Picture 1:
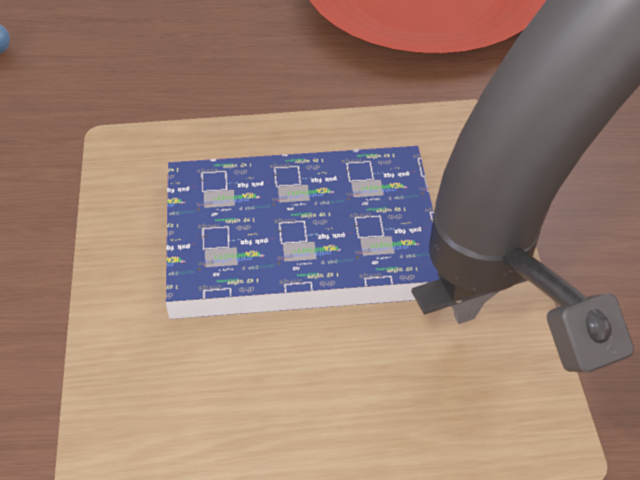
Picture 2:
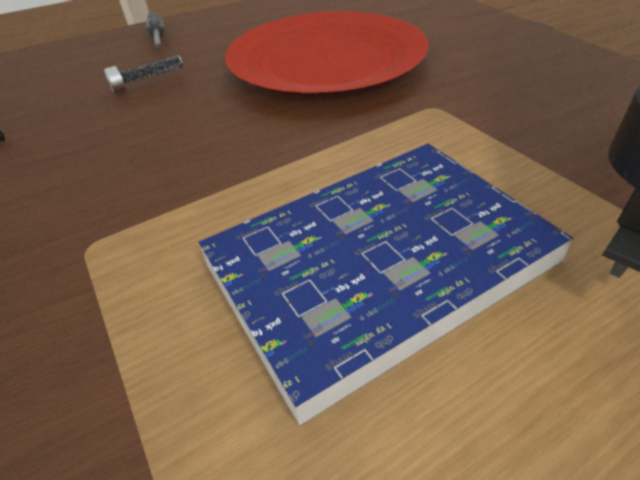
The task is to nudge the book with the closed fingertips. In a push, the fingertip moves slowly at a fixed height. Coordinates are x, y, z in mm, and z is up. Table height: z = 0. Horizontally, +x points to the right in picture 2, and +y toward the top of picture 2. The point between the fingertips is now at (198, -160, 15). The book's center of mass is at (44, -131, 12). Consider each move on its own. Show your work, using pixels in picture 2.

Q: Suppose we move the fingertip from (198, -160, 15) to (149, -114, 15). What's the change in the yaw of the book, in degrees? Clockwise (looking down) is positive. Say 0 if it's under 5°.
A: Center of mass: (379, 251)
Path: (617, 270) to (519, 226)
Looking along the push, its line passes 83 mm right of the center of mass.
Pushing on the right turns it counterclockwise.
Answer: -12

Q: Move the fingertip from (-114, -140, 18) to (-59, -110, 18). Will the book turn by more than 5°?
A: Center of mass: (379, 251)
Path: (159, 264) to (241, 232)
Looking along the push, its line passes 67 mm left of the center of mass.
Pushing on the left turns it clockwise.
Answer: Yes

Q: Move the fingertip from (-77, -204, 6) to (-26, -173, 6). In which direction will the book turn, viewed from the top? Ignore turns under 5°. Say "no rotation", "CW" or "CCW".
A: Center of mass: (379, 251)
Path: (197, 350) to (280, 307)
The line of the push goes through the center of mass.
That leaves almost no lever to turn it.
Answer: no rotation

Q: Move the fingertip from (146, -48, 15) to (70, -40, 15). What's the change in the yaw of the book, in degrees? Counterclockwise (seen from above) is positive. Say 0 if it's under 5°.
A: Center of mass: (379, 251)
Path: (490, 173) to (398, 171)
Looking along the push, its line passes 93 mm right of the center of mass.
Pushing on the right turns it counterclockwise.
Answer: 21

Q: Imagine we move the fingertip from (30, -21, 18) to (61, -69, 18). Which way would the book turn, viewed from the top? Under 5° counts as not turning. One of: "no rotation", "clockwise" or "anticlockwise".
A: Center of mass: (379, 251)
Path: (351, 159) to (393, 191)
Looking along the push, its line passes 47 mm left of the center of mass.
Pushing on the left turns it clockwise.
Answer: clockwise
